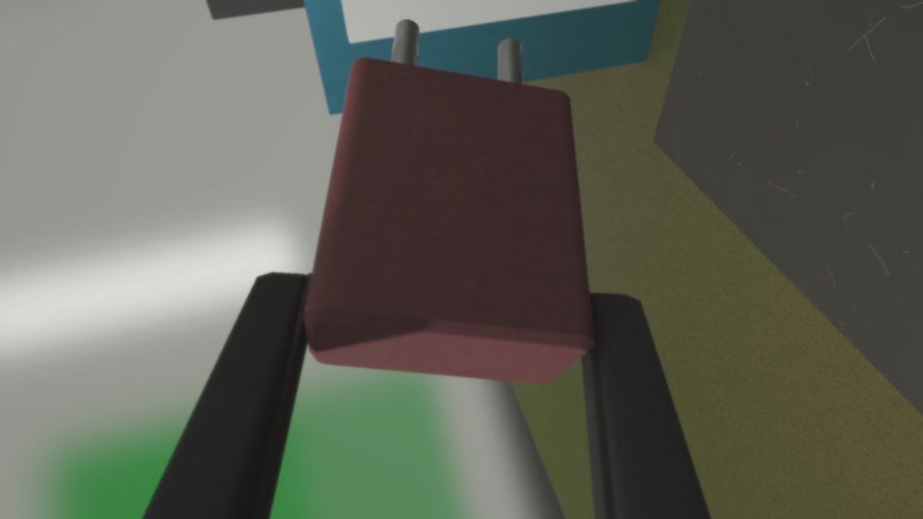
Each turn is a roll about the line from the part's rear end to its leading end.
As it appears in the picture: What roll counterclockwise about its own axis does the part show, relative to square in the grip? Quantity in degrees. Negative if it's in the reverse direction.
-8

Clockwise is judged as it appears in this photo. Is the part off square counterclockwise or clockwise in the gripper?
clockwise

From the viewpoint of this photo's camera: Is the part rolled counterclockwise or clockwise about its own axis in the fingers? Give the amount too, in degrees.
clockwise, 8°

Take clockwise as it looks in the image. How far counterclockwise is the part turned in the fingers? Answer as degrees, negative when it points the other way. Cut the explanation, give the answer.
-8
